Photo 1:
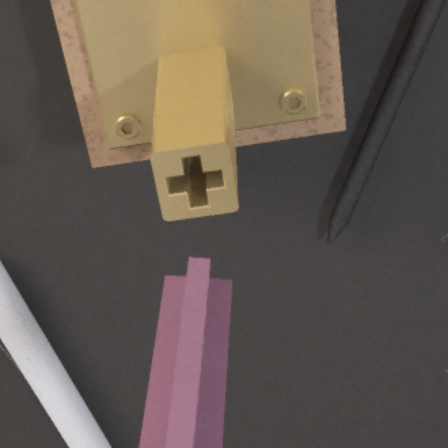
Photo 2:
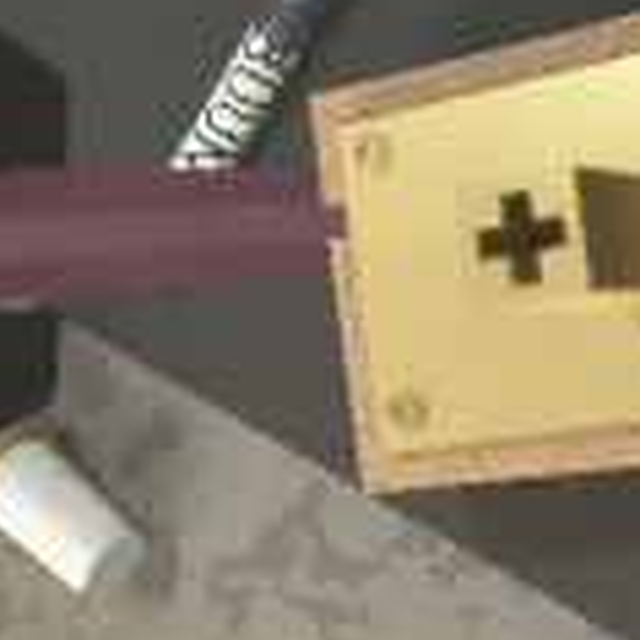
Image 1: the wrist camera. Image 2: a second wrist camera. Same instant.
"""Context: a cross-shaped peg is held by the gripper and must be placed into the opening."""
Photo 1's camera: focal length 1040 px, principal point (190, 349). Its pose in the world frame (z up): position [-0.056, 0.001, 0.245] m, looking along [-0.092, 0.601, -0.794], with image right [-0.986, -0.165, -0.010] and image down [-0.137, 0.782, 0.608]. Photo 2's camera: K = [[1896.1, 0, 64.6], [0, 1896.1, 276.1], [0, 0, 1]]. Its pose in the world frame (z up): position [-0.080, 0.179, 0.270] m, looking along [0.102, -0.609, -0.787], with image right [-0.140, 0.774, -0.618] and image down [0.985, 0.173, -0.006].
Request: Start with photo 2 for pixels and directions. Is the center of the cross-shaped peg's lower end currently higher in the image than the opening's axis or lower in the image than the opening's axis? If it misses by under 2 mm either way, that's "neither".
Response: neither

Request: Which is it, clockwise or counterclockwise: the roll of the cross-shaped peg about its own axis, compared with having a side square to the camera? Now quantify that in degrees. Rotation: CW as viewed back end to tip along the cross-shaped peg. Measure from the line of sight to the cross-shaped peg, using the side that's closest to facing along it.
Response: clockwise, 4°

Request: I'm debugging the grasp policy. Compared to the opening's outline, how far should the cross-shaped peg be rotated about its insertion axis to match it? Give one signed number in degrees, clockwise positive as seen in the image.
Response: -11°

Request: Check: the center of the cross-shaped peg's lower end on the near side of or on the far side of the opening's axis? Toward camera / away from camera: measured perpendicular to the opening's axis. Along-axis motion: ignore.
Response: far side

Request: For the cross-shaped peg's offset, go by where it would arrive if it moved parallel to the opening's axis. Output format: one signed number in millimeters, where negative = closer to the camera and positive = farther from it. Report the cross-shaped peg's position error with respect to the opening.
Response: 4

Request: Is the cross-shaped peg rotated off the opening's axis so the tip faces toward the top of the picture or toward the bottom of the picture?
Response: up

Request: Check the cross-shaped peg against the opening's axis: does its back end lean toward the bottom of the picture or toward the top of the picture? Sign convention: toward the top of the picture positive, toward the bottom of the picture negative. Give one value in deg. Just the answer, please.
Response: -3
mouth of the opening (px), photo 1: (195, 182)
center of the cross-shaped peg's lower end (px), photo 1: (198, 283)
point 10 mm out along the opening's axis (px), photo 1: (194, 210)
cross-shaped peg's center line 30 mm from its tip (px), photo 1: (184, 417)
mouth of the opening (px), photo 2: (519, 237)
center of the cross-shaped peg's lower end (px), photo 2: (303, 220)
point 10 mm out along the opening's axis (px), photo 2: (478, 235)
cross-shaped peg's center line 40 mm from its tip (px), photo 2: (39, 233)
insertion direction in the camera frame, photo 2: [0.62, 0.01, 0.79]
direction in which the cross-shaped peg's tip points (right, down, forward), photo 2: [0.61, -0.05, 0.79]
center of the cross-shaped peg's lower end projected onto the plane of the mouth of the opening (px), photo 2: (485, 230)
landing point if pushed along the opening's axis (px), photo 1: (199, 162)
